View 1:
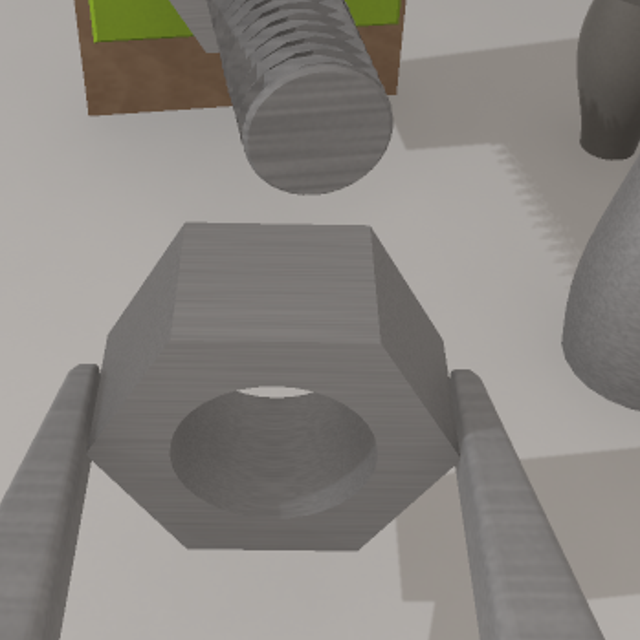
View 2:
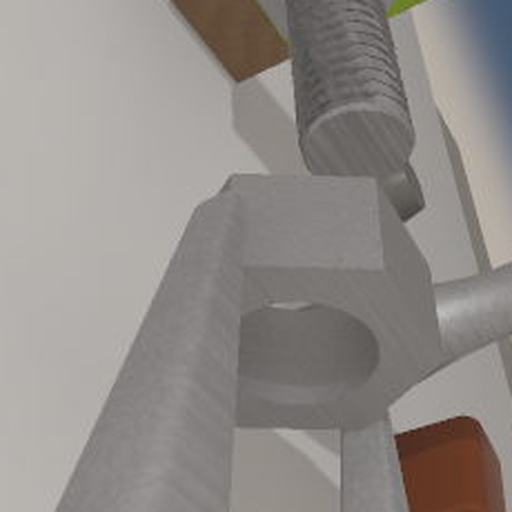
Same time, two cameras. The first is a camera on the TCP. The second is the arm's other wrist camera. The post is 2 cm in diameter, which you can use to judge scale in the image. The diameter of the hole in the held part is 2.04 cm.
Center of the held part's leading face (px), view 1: (275, 335)
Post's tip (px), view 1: (319, 136)
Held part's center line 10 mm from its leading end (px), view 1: (274, 403)
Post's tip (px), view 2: (358, 149)
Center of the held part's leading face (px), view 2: (300, 262)
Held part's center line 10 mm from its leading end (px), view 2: (299, 315)
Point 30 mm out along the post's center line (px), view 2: (382, 296)
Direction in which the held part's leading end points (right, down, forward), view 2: [0.00, -0.67, 0.75]
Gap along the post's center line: 26 mm
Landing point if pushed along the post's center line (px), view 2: (288, 133)
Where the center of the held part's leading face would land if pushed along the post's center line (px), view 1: (244, 194)
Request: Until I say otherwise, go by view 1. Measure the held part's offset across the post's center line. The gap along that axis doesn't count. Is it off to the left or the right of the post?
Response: left
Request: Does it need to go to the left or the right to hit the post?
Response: right
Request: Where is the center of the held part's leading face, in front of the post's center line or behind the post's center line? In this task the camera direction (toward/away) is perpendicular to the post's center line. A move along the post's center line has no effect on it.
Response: Behind
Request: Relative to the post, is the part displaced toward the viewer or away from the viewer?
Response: Away from the viewer
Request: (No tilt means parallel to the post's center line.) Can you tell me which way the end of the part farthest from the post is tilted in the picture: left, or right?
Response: Left
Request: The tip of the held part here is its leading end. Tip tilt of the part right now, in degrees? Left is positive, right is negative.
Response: -9°
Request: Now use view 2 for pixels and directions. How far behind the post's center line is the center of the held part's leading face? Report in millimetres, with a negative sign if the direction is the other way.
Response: -6
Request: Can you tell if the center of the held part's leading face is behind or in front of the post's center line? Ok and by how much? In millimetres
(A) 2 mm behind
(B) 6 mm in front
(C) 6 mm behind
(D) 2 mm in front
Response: B
